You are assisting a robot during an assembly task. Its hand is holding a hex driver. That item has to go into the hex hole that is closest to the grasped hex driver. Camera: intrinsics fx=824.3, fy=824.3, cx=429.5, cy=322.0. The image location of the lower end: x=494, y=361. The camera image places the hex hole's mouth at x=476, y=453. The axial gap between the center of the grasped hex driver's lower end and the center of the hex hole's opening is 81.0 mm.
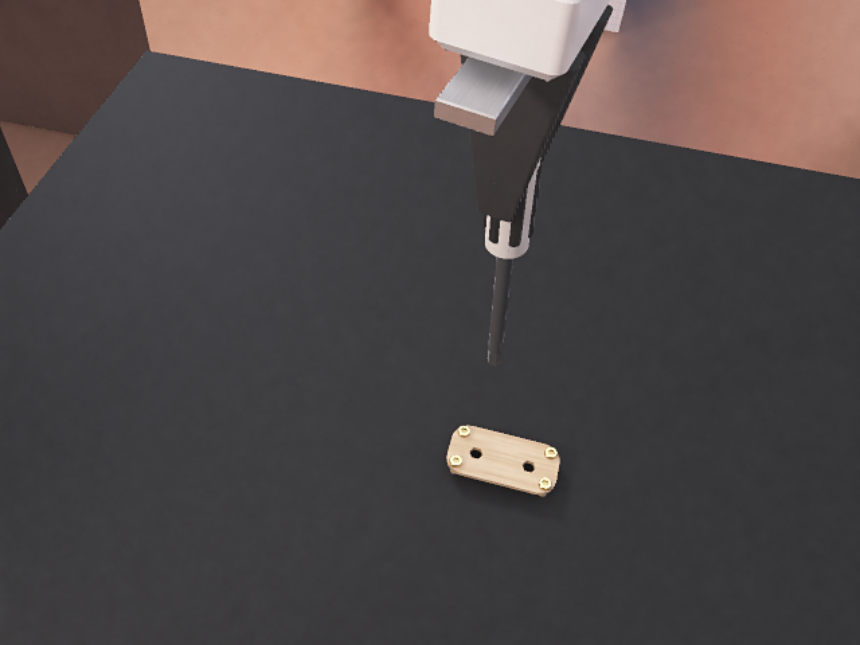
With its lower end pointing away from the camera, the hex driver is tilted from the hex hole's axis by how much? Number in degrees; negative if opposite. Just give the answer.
1
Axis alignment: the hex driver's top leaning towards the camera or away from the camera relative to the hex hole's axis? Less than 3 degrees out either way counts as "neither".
neither
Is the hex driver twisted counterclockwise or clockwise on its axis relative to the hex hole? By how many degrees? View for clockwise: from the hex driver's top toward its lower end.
Unclear from this view: somewhere between 26 degrees clockwise and 4 degrees counterclockwise. A closer look or another angle would help.
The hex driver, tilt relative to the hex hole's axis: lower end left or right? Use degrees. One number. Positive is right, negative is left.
3
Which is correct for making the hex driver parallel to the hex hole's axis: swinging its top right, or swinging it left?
right
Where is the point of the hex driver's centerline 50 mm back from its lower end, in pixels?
x=501, y=287
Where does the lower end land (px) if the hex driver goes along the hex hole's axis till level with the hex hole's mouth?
x=475, y=454
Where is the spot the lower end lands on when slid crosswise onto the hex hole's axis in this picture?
x=494, y=360
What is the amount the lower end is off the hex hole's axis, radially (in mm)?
1 mm
